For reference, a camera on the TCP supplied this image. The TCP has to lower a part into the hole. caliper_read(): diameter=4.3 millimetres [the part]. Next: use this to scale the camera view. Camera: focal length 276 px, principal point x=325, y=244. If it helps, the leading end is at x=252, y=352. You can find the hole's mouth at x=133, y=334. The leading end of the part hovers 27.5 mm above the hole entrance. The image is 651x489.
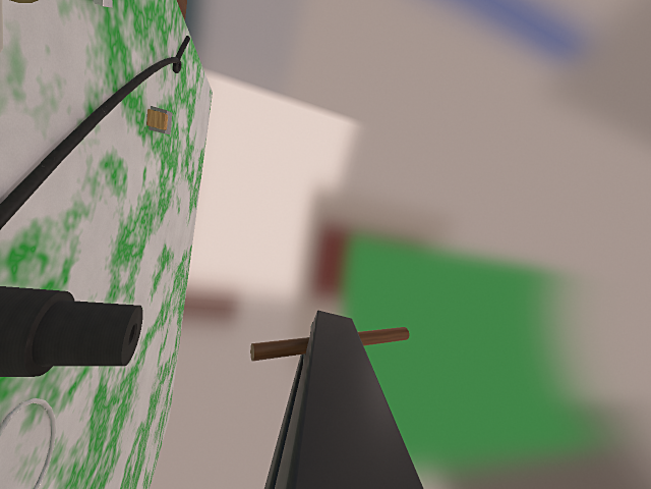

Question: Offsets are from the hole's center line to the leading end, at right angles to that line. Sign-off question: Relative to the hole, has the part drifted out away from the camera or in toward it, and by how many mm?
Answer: In toward the camera, 3 mm

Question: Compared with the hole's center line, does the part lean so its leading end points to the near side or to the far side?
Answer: Near side

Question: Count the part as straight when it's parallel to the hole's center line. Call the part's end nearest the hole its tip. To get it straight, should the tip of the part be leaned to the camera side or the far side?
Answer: Lean it 5.7° to the far side.

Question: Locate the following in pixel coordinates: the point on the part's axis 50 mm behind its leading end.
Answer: x=401, y=333

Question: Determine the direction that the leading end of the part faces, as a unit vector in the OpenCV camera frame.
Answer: [-0.89, -0.05, -0.46]

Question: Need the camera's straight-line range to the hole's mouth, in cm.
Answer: 8.2 cm

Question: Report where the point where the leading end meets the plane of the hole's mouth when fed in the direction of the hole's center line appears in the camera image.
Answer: x=125, y=349

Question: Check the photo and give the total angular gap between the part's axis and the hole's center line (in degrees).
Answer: 9.5 deg
